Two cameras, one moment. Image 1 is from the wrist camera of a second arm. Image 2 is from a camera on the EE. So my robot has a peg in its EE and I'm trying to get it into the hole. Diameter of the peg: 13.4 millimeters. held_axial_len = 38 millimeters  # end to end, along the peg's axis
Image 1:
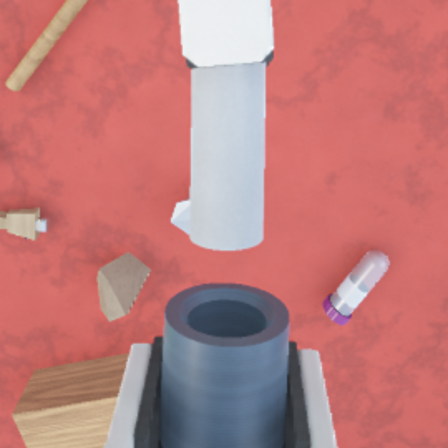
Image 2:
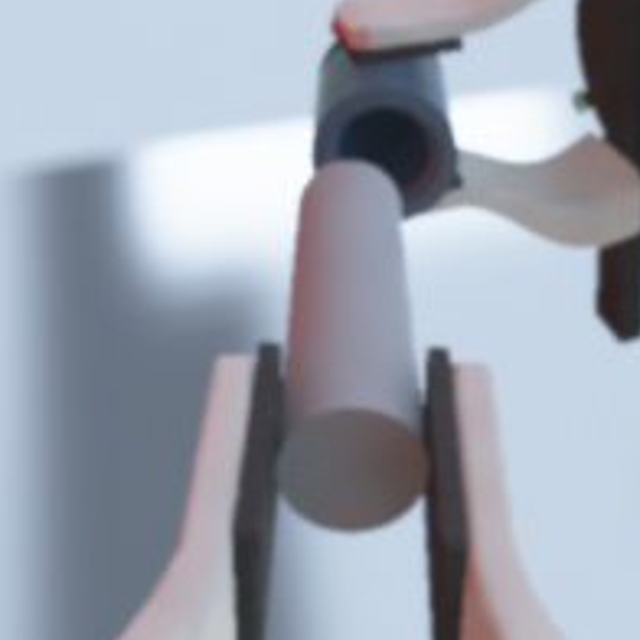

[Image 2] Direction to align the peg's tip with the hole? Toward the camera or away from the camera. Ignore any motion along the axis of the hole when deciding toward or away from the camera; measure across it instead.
Toward

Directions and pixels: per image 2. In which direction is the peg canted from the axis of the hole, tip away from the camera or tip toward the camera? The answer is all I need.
Toward

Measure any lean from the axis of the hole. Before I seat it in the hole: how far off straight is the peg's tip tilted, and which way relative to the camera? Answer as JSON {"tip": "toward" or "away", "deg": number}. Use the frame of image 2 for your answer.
{"tip": "toward", "deg": 2}

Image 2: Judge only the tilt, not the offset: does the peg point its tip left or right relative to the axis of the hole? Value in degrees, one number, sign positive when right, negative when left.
-1

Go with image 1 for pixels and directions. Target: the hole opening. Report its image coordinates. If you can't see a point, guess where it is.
(227, 310)

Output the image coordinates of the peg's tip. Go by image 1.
(226, 235)

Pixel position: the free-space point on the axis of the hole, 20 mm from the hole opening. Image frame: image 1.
(232, 193)

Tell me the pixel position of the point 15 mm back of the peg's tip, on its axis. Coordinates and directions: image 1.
(227, 153)

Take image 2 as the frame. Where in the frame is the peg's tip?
(348, 207)

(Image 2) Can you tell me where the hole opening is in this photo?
(384, 157)

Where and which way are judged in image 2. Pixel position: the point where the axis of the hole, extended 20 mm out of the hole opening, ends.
(388, 245)

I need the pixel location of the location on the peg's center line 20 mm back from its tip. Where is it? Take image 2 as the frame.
(350, 320)

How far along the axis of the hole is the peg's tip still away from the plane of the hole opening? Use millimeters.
11.0 mm

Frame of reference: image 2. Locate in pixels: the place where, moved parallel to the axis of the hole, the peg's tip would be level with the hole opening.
(349, 162)

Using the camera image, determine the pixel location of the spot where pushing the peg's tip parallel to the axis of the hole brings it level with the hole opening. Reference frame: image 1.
(223, 296)
